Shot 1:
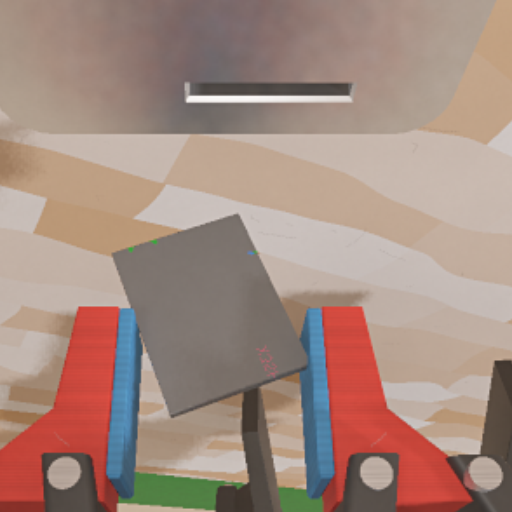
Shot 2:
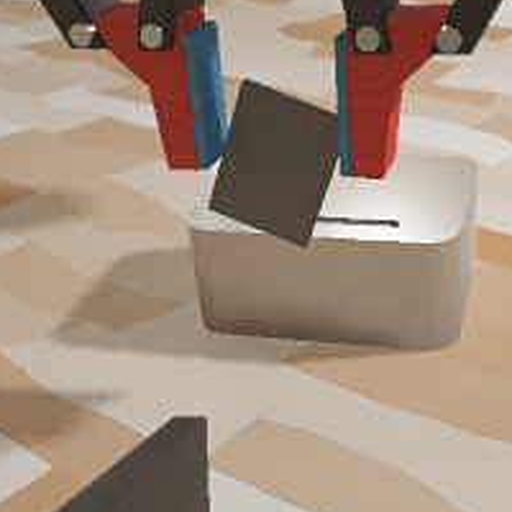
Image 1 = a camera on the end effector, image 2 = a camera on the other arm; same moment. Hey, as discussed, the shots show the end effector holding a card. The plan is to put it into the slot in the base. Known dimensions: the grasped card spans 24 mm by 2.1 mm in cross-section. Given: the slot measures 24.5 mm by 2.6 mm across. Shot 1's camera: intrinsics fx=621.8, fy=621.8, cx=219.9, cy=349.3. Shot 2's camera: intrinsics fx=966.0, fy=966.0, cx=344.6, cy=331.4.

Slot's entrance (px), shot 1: (270,92)
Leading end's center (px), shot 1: (176,235)
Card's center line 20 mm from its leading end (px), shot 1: (215,328)
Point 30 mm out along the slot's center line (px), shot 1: (277,264)
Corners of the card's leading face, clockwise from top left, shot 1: (111,252), (238,212), (238,219), (113,259)
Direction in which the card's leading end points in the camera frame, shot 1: [-0.36, -0.85, 0.39]
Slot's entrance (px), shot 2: (349,221)
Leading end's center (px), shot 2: (258,227)
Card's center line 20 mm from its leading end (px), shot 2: (281,150)
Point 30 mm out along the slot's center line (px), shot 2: (343,104)
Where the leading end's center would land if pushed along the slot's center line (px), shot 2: (262,264)
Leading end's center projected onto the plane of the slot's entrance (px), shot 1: (177,192)

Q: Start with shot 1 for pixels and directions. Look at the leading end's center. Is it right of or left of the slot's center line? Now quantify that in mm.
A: 15.4 mm left

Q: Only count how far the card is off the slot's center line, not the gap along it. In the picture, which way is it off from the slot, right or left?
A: left

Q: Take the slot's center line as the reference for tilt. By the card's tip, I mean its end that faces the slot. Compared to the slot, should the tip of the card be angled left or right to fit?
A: Right.

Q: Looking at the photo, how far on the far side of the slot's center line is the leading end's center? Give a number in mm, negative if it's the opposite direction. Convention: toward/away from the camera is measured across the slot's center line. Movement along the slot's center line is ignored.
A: 24.1

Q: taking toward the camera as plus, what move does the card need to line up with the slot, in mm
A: +24.1 mm

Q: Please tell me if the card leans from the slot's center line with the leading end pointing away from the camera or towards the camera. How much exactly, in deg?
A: 1 degree away

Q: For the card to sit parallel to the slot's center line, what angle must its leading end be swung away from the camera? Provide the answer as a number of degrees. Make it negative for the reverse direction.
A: -1
